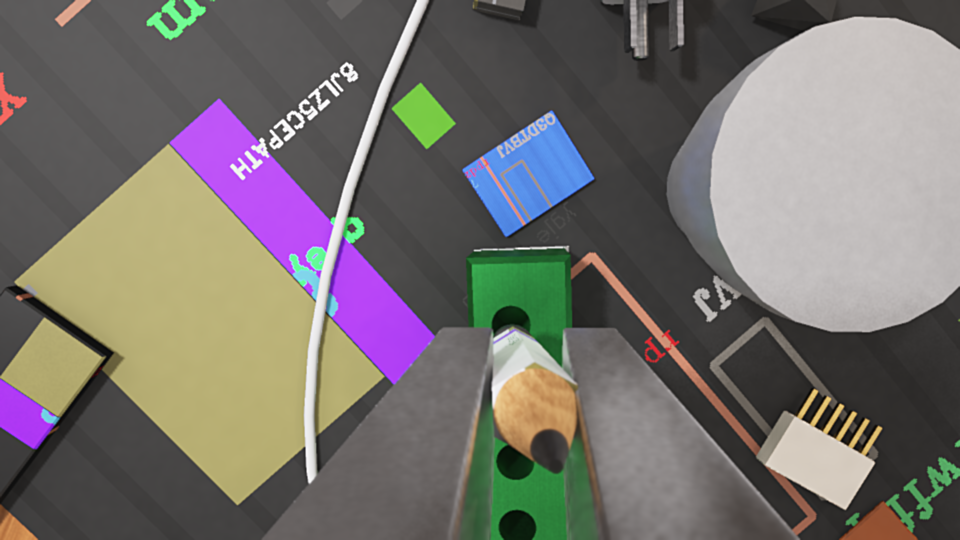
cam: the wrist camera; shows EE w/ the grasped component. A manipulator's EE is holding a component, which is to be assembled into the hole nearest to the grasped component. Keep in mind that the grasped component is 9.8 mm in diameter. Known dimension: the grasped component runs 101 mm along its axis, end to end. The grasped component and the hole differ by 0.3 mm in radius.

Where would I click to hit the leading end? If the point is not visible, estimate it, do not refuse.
(512, 345)

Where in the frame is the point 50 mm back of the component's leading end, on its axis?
(521, 372)

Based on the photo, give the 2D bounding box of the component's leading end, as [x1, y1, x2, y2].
[495, 328, 529, 362]

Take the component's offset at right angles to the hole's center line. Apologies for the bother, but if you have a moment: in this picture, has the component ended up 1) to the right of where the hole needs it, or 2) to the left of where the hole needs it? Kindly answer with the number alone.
1

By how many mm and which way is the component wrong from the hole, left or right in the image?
0.8 mm right

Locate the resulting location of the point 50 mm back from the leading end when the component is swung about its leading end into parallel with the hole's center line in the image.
(504, 420)

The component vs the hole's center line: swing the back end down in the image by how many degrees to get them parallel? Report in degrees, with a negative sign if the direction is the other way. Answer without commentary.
8

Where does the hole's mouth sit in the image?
(511, 325)

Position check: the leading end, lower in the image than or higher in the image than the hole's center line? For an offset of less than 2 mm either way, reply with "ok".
ok

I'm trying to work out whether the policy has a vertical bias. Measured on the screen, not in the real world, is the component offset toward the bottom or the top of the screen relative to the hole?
Bottom

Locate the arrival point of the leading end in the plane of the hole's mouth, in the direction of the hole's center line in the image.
(514, 328)

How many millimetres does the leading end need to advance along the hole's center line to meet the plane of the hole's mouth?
Unclear from nearly end-on: roughly 15 to 32 mm. A look from the side would help.

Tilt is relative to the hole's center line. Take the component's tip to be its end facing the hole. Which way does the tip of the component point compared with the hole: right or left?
Left

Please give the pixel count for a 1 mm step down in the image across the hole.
3.8

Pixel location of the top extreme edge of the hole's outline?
(511, 305)
